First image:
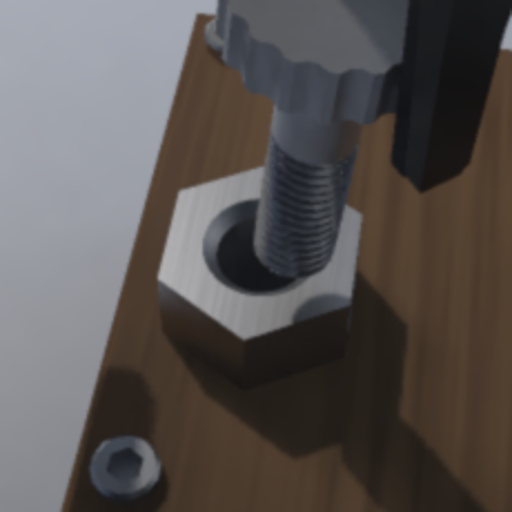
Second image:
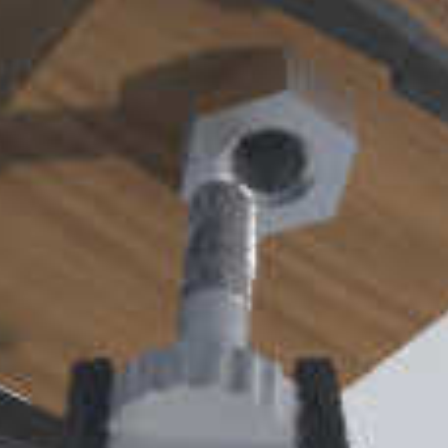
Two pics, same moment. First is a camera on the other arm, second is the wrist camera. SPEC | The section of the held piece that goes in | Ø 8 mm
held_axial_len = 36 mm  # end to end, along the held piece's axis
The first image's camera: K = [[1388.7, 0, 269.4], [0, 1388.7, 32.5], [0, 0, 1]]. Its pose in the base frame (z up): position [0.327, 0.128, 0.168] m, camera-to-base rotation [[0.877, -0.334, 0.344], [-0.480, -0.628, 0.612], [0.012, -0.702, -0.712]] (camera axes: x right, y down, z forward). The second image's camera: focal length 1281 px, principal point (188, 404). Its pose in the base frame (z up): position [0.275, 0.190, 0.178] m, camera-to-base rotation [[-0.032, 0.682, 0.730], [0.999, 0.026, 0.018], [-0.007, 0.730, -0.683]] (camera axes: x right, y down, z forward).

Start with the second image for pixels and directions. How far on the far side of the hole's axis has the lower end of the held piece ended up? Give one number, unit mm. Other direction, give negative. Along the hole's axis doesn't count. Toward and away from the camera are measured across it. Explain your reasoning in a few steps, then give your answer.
The second image: tip at (224, 204), hole at (268, 169)
The first image: tip at (294, 245), hole at (262, 246)
Let g be the gap along the axis, d the offset away from the second image's camera, and s the offset to the right in the second image
s ≈ -5.3 mm
In the second image it looks 3.6 mm out along the axis: 0.6 g + 0.8 d + 0.02 s = 3.6
In the first image it looks 3.1 mm across the axis (right is positive): 0.82 d - 0.57 s = 3.1
Solving: g = 6.0 mm, d = 0.1 mm
Answer: 0.1
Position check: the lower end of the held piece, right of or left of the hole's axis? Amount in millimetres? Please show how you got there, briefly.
Tip at (224, 204), hole at (268, 169)
Gap along the axis ≈ 6.2 mm
Pushed straight in, it lands at (223, 171)
Its miss has a component of 44.6 px left
Scale that way ≈ 8.35 px/mm
Offset = 44.6 / 8.35 = 5.3 mm
Answer: 5.3 mm left
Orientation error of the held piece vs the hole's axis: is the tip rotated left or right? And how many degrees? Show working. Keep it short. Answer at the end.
Tip at (224, 204)
30 mm back along its center line: (206, 399)
If it were straight, that would be at (227, 390)
The difference has a component of 22.4 px left
At about 9.88 px/mm, that's 22.4 / 9.88 = 2.3 mm
Its tail end leans asin(2.3 / 30) = 4° that way, so its tip points right
Answer: 4 degrees right
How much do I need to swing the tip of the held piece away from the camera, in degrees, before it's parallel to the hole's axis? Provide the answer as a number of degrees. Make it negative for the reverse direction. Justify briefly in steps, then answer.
If it were straight, the held piece would be seen about 38° from end-on
It's seen about 41° from end-on
Its tail end leans 41 - 38 = 3° away from the camera, so its tip points towards the camera
Answer: 3
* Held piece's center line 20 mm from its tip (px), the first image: (319, 113)
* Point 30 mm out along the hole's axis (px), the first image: (264, 39)
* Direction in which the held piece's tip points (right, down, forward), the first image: [-0.09, 0.67, 0.73]
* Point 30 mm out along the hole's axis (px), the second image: (278, 344)
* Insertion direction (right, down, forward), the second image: [0.01, -0.73, 0.68]
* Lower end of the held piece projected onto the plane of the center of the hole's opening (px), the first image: (292, 282)
